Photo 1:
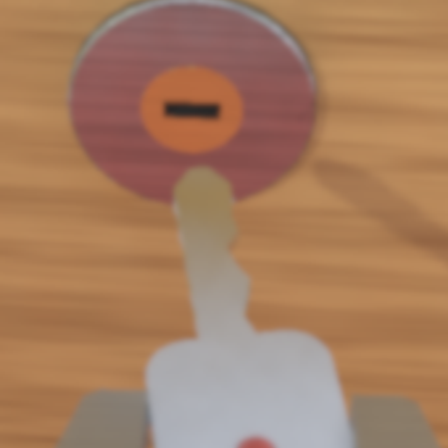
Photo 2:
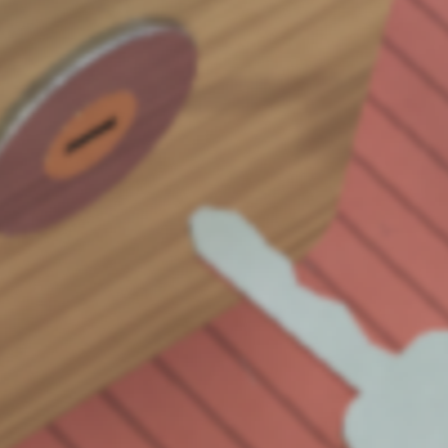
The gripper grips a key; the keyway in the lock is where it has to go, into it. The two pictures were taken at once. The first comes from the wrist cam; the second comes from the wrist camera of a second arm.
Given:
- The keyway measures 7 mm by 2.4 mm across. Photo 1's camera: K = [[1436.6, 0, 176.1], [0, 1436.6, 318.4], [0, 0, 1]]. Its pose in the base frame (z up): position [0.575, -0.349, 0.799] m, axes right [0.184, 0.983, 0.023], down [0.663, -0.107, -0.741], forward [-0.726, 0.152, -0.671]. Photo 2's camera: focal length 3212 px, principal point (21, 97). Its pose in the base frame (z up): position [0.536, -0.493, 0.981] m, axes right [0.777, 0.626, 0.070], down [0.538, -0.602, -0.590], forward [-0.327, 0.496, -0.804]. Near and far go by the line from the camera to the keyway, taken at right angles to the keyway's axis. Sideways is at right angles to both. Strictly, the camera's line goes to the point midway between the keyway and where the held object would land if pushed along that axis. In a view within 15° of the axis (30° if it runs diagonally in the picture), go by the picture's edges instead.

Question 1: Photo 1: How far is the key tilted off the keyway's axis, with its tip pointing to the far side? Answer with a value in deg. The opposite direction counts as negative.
-5

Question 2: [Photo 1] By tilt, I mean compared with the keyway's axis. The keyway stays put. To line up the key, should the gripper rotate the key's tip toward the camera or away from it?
Rotate the tip 5° away from the camera.

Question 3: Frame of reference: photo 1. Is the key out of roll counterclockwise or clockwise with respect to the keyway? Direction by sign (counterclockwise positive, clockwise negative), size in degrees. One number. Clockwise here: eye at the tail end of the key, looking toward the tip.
3

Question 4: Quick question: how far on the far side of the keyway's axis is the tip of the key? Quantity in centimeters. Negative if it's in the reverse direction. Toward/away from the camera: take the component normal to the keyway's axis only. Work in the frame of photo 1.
-0.2

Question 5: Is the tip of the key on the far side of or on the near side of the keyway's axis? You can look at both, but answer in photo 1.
Near side

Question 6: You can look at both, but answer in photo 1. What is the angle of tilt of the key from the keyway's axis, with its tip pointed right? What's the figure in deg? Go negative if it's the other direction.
-10

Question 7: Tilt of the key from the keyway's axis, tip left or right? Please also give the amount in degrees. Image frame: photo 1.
Left, 10°
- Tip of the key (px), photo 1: (198, 173)
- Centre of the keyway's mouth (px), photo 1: (191, 110)
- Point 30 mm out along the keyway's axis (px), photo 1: (179, 268)
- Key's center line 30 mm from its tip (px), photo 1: (238, 375)
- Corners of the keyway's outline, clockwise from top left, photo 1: (163, 100), (221, 103), (220, 119), (162, 117)
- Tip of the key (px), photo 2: (194, 217)
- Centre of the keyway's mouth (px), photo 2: (90, 135)
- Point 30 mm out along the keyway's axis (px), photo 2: (269, 328)
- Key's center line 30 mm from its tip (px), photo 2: (411, 403)
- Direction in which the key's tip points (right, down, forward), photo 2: [-0.73, -0.63, 0.28]
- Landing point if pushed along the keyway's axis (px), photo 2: (102, 118)
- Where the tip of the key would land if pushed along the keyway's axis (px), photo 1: (203, 96)

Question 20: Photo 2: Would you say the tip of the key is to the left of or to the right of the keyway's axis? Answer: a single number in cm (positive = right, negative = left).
0.2

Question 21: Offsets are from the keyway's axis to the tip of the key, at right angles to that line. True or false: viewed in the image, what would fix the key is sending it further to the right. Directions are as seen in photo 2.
False
